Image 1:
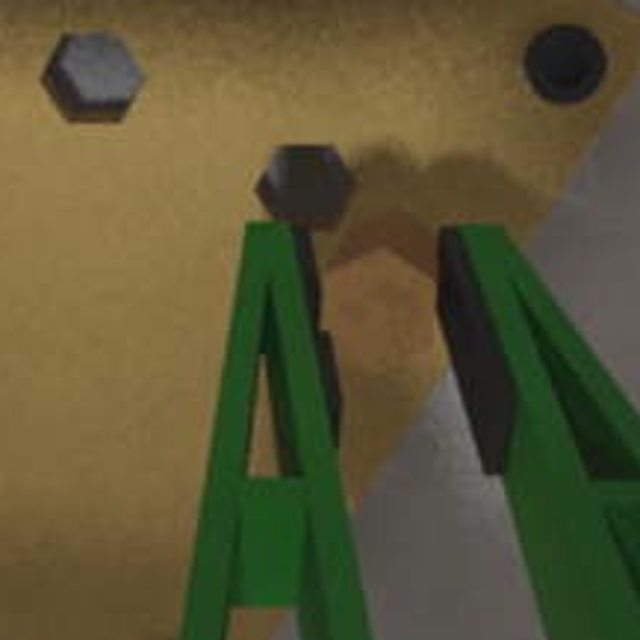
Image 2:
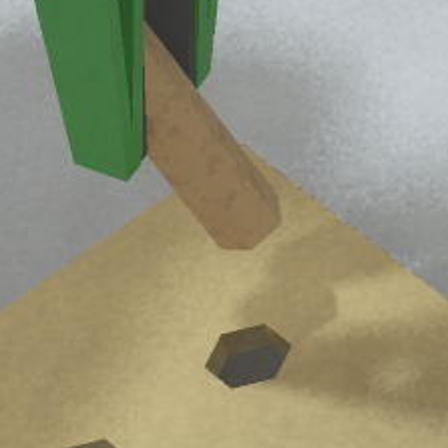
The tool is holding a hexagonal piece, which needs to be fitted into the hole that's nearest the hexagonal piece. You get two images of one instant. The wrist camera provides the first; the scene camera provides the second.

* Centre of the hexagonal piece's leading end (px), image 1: [391, 255]
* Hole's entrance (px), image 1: [306, 188]
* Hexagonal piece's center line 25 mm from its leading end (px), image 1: [380, 302]
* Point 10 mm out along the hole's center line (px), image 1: [310, 234]
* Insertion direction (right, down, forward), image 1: [0.07, -0.34, 0.94]
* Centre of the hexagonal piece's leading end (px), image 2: [250, 223]
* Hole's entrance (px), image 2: [248, 356]
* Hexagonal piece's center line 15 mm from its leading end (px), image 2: [168, 118]
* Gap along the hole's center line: 12.4 mm
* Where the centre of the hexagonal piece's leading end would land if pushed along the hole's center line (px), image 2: [278, 313]
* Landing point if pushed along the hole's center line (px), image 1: [379, 196]
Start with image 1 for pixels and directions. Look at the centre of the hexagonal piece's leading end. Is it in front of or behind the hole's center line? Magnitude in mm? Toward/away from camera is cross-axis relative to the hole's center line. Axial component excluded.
Behind, 1.5 mm
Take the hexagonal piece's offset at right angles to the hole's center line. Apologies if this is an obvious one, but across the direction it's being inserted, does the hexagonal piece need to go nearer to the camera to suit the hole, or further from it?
nearer
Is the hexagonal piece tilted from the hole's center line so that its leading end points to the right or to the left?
Right
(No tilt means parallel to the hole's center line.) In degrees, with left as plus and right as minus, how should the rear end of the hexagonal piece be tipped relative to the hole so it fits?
-3.6°
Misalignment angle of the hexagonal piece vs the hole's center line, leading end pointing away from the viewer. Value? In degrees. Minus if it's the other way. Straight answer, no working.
16.1
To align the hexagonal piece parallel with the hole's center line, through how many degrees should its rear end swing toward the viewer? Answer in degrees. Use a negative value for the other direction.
-16.1
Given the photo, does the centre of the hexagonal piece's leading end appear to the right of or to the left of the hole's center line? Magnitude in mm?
Right, 5.5 mm
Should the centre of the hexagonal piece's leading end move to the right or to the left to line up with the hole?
Left
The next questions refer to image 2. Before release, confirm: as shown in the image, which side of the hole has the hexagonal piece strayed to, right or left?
Right
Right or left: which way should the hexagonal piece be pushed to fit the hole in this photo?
It should be pushed to the left.
